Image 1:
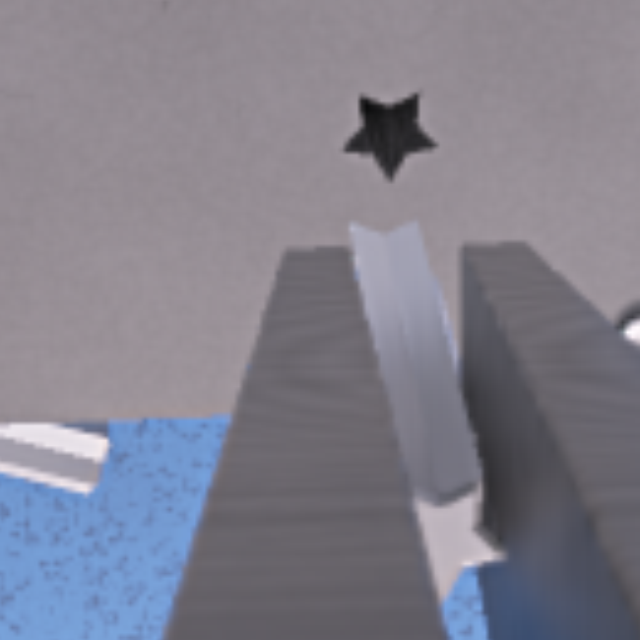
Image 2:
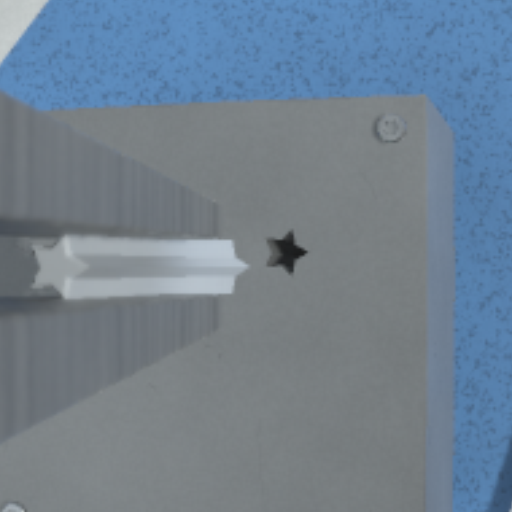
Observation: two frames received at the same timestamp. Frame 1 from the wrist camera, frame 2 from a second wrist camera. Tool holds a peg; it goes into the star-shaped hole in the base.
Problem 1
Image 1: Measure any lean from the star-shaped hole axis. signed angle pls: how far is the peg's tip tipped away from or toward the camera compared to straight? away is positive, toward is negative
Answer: +4.3°
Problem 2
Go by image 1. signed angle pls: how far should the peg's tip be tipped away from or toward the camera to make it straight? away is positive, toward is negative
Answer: -4.3°
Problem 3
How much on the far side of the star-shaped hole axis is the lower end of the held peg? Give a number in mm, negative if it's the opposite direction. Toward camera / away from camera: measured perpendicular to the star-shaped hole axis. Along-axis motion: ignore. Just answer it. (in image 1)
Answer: -2
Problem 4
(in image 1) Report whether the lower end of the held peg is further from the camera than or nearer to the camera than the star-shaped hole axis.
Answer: Nearer
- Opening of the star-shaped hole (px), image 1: (389, 133)
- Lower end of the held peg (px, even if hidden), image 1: (383, 263)
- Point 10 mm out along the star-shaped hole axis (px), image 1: (400, 176)
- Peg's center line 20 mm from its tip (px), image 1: (403, 358)
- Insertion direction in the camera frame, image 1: [-0.02, -0.26, 0.97]
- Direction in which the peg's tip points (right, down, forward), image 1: [0.00, -0.19, 0.98]
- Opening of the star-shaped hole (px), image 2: (284, 252)
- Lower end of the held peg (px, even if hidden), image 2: (225, 266)
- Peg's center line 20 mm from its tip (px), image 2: (168, 266)
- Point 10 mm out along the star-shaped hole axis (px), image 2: (269, 250)
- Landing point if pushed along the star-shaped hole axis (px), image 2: (278, 270)
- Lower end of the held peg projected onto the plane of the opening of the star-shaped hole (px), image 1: (351, 121)
